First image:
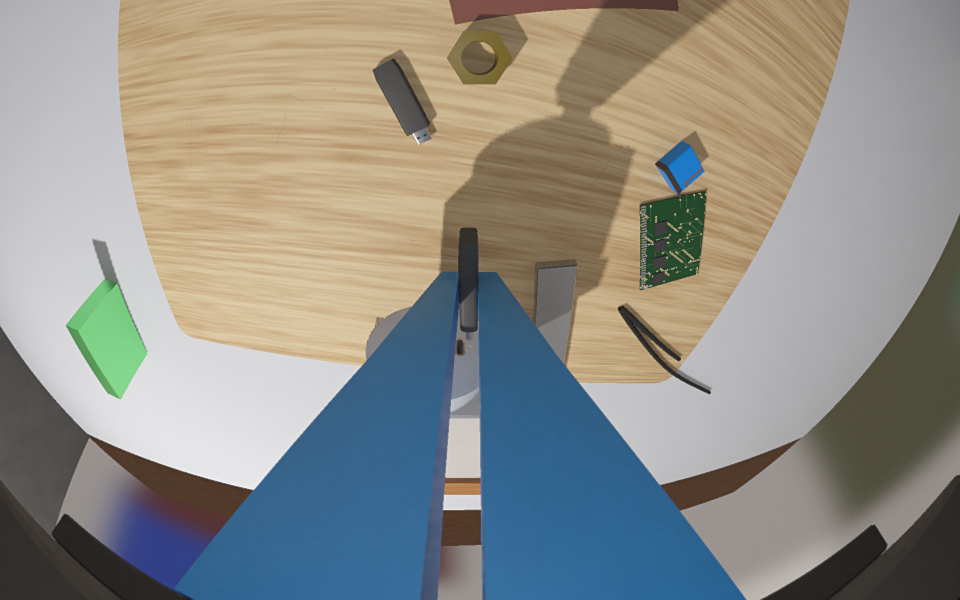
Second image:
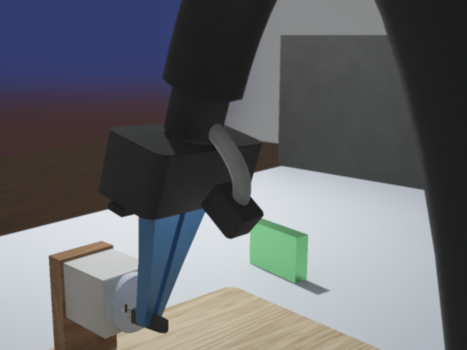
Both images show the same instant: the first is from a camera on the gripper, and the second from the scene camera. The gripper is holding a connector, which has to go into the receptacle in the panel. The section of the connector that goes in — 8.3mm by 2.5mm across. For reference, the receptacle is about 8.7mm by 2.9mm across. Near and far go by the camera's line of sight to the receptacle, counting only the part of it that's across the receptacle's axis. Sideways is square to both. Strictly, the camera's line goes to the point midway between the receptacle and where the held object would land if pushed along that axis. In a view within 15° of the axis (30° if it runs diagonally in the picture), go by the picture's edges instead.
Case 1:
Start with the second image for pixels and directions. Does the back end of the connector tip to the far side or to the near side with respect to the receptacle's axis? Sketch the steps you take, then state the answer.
Leading end at (127, 313)
30 mm back along its center line: (152, 321)
If it were straight, that would be at (149, 323)
The difference has a component of 1.8 px to the far side
At about 0.82 px/mm, that's 1.8 / 0.82 = 2.2 mm
Its back end leans asin(2.2 / 30) = 4° that way, so its leading end points to the near side
Final answer: Far side

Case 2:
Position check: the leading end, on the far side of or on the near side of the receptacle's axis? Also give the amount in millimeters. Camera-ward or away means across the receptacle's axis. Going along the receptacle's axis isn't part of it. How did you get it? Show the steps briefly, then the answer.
The second image: leading end at (127, 313), receptacle at (126, 308)
The first image: leading end at (469, 333), receptacle at (460, 347)
Let g be the gap along the axis, d the offset away from the second image's camera, and s the offset downward in the second image
s ≈ 3.1 mm
In the second image it looks 3.5 mm out along the axis: 0.68 g + 0.73 d = 3.5
In the first image it looks 3.1 mm across the axis (right is positive): -0.86 d + 0.51 s = 3.1
Solving: g = 7.0 mm, d = -1.8 mm
Final answer: Near side, 1.8 mm

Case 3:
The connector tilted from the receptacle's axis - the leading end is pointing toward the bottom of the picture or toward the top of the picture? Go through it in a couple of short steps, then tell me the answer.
Leading end at (127, 313)
30 mm back along its center line: (152, 321)
If it were straight, that would be at (149, 323)
The difference has a component of 3.0 px toward the top of the picture
At about 1.21 px/mm, that's 3.0 / 1.21 = 2.5 mm
Its back end leans asin(2.5 / 30) = 5° that way, so its leading end points toward the bottom of the picture
Final answer: Down
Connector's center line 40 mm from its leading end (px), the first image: (468, 250)
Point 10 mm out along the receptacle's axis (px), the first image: (462, 330)
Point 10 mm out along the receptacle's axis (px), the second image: (132, 311)
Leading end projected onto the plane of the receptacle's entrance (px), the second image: (123, 311)
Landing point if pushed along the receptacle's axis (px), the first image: (467, 345)
